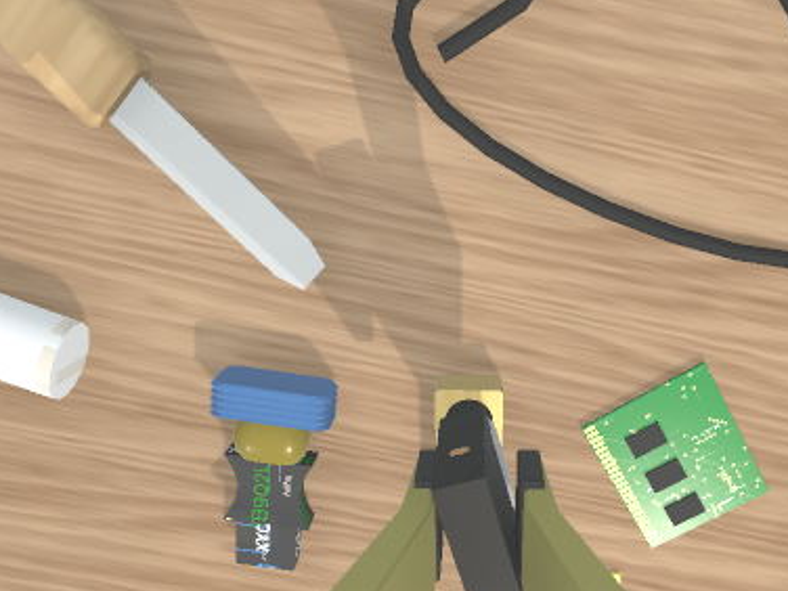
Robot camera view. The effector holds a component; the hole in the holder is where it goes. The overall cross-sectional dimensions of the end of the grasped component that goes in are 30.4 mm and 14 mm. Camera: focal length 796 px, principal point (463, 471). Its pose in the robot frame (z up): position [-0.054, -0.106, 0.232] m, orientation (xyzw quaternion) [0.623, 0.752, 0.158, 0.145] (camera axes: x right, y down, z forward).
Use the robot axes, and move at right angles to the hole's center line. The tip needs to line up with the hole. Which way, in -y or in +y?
-y
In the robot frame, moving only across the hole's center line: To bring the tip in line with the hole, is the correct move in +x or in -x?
+x
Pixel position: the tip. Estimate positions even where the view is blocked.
(480, 460)
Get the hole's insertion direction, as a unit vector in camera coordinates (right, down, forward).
[0.02, -0.42, 0.91]
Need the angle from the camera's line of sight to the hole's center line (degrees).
23
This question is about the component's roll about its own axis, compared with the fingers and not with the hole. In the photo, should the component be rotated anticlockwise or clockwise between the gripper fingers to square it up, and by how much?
It should be rotated 16° clockwise between the fingers.
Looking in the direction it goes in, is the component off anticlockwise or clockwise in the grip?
anticlockwise
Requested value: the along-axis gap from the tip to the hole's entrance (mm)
14.8
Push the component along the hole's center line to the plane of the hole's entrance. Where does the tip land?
(480, 440)
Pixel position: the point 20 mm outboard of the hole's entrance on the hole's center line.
(467, 476)
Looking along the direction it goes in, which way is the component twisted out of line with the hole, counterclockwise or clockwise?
It's twisted 16° counterclockwise out of line.
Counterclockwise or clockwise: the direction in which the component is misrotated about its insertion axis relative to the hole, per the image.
counterclockwise
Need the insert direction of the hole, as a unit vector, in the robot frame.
[0.00, 0.00, -1.00]
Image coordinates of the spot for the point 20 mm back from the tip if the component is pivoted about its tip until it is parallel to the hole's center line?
(480, 492)
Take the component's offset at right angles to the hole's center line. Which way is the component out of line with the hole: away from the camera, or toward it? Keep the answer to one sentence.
It is out of line toward the camera.
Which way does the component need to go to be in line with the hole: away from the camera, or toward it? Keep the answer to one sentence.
It needs to go away from the camera.
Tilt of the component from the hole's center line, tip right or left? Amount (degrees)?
0°
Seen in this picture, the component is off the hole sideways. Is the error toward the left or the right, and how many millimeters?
Toward the right, 3.3 mm
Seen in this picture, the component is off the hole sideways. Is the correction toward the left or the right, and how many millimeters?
Toward the left, 3.3 mm
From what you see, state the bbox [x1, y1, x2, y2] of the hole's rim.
[444, 400, 493, 493]
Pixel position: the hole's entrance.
(468, 448)
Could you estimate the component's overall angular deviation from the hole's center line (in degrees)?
0
